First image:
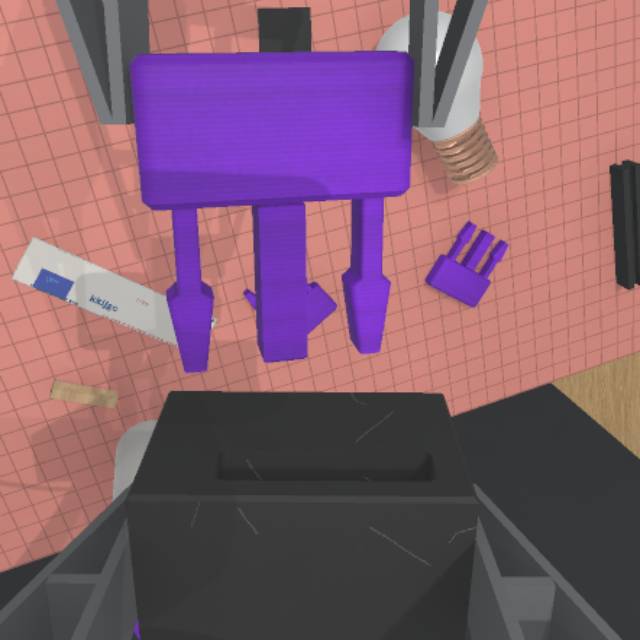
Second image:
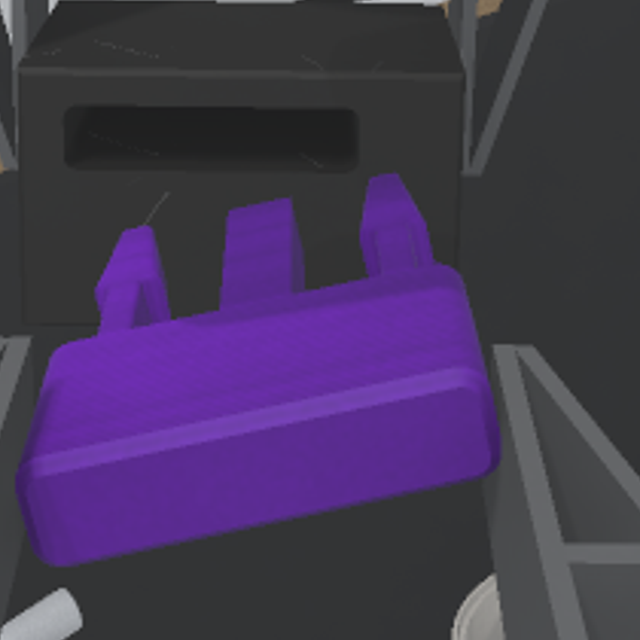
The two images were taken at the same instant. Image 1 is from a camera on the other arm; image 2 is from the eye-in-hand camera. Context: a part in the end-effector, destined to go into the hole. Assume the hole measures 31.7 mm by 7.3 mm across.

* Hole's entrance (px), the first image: [325, 465]
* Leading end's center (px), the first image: [281, 353]
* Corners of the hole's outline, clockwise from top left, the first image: [219, 450], [430, 451], [438, 481], [212, 480]
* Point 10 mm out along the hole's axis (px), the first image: [326, 404]
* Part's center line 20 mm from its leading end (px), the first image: [278, 215]
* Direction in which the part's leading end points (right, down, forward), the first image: [0.01, 0.94, 0.33]
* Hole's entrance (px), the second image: [211, 139]
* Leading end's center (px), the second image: [266, 229]
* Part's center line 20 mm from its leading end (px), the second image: [263, 332]
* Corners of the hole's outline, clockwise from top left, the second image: [62, 104], [360, 108], [358, 173], [63, 170]
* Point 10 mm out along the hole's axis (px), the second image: [205, 174]
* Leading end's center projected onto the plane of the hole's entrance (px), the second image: [270, 167]
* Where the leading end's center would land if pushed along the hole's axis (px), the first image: [283, 452]
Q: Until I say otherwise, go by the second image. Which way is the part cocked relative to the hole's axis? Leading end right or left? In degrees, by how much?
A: 0.9° left
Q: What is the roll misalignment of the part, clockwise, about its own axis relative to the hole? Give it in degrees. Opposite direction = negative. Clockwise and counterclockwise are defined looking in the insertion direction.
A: -13.3
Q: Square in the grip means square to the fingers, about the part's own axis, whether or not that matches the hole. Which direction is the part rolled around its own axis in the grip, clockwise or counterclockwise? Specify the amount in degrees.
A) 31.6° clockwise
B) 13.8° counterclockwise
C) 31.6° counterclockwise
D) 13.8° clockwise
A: B
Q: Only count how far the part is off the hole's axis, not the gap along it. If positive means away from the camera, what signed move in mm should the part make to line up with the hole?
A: -2.4 mm
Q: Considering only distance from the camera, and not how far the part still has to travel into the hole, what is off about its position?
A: It is too far from the camera
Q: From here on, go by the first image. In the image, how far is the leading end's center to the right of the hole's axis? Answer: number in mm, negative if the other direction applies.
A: -6.2
